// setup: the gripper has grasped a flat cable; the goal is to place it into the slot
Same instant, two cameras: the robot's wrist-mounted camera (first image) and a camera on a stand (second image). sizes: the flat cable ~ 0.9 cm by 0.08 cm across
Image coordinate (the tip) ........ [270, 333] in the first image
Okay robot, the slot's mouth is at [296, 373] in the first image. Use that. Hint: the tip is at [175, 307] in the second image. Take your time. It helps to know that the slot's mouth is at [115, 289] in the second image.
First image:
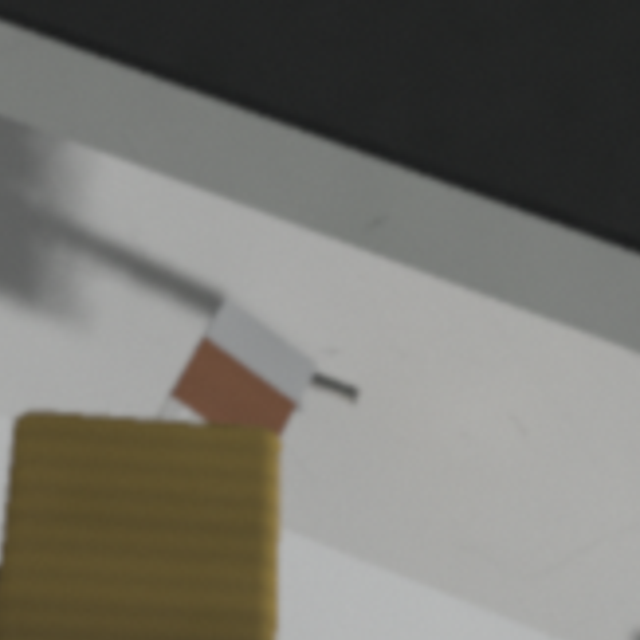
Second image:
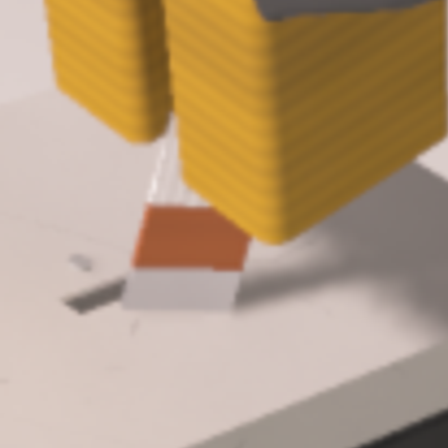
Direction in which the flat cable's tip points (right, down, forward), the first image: [0.39, -0.82, 0.43]

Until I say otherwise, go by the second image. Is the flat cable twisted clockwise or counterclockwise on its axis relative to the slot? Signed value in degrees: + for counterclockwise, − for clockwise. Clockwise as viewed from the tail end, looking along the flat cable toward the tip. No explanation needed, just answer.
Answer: -29

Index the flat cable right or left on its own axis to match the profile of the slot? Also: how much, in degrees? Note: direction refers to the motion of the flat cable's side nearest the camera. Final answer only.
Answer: 29° right
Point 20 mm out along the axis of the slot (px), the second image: [173, 79]
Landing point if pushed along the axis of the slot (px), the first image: [271, 331]
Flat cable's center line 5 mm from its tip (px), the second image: [189, 256]
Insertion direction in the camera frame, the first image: [0.39, -0.81, 0.43]
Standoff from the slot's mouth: 0.2 mm

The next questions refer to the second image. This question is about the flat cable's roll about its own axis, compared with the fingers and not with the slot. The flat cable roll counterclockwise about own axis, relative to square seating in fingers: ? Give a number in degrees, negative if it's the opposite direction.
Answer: -24
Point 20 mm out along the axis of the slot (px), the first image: [189, 573]
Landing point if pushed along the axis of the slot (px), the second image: [174, 309]

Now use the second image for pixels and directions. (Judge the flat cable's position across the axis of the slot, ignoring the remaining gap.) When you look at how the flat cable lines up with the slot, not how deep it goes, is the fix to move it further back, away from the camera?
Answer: Yes

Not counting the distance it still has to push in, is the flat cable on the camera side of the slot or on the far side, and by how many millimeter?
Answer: On the camera side, 0.7 mm.
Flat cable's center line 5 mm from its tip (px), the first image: [244, 381]
